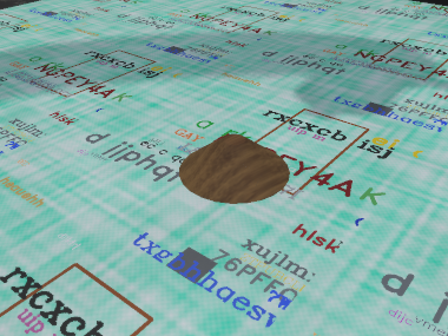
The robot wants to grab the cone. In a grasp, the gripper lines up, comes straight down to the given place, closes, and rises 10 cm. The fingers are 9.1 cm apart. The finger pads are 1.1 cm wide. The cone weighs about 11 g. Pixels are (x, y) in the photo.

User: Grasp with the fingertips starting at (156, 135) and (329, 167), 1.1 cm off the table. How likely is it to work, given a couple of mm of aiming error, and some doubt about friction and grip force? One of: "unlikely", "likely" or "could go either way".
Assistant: unlikely
